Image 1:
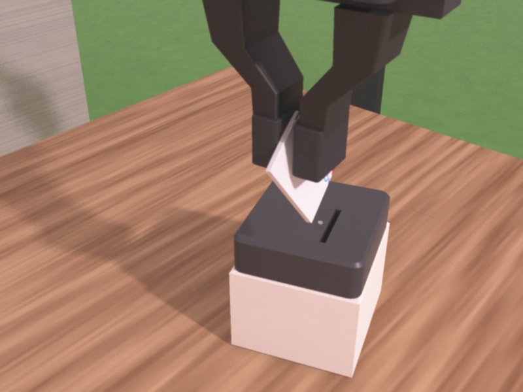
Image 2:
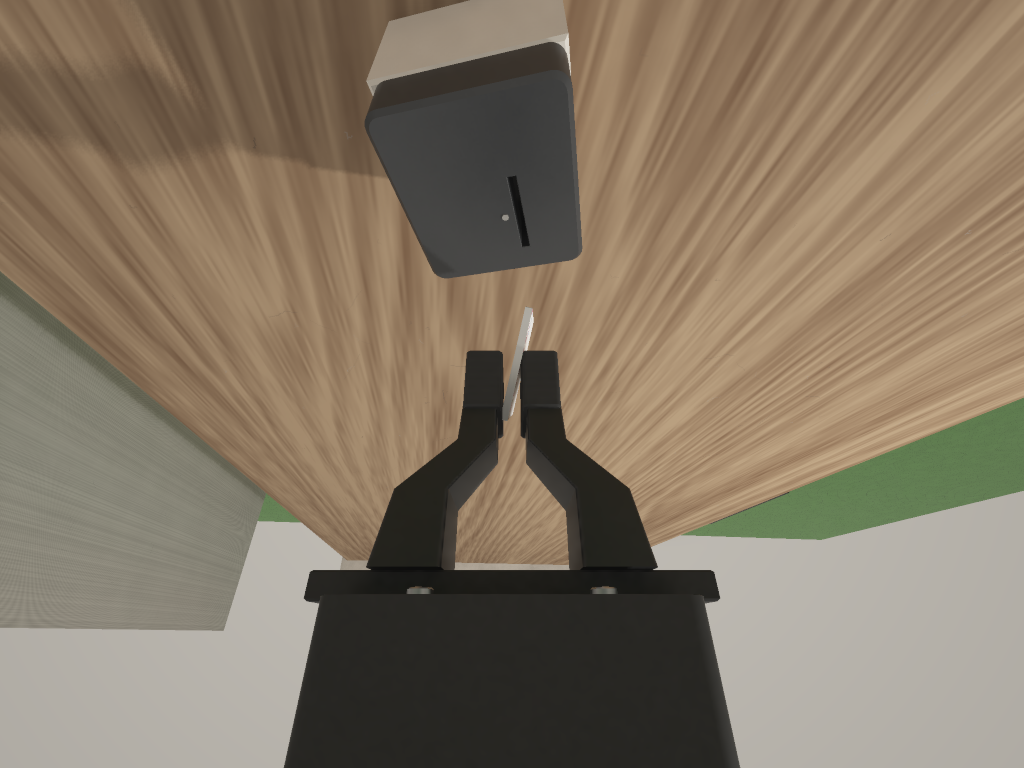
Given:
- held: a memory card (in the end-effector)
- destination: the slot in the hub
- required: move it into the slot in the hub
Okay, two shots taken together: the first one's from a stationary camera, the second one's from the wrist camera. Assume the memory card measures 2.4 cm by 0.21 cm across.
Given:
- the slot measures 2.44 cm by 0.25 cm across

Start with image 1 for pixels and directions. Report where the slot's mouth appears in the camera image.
(330, 225)
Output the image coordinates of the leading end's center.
(321, 193)
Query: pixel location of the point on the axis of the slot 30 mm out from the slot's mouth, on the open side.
(335, 158)
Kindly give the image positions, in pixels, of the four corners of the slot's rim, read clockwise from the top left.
(335, 208), (341, 210), (325, 242), (318, 241)
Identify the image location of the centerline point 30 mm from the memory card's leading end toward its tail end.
(285, 143)
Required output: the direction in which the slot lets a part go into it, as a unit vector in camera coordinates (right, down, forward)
[0.00, 0.85, 0.53]
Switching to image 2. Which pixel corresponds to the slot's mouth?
(519, 214)
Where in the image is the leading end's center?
(529, 314)
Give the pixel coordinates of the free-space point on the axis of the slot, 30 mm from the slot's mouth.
(520, 288)
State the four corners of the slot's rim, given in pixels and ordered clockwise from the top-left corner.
(507, 177), (515, 176), (529, 246), (522, 247)
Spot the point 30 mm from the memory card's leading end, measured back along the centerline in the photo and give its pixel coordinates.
(508, 410)
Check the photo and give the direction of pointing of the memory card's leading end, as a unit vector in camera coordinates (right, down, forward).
[0.22, -0.98, -0.01]
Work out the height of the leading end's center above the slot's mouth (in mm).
24.5 mm
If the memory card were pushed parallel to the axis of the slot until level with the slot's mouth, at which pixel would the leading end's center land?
(528, 258)
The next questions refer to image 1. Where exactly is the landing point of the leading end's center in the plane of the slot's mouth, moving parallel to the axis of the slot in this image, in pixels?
(318, 249)
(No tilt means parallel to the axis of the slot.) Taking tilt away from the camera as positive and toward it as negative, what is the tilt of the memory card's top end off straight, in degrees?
-24.5°
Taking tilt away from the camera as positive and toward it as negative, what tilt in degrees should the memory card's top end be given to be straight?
+24.5°
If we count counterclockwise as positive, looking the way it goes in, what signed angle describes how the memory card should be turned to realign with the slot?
11.0°
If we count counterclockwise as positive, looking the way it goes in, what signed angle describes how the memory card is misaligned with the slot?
-11.0°
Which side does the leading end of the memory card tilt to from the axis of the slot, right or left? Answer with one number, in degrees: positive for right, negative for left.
24.5
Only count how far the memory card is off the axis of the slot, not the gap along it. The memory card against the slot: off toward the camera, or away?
toward the camera
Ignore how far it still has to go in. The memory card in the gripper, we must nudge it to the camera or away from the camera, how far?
Away from the camera, 16.7 mm.
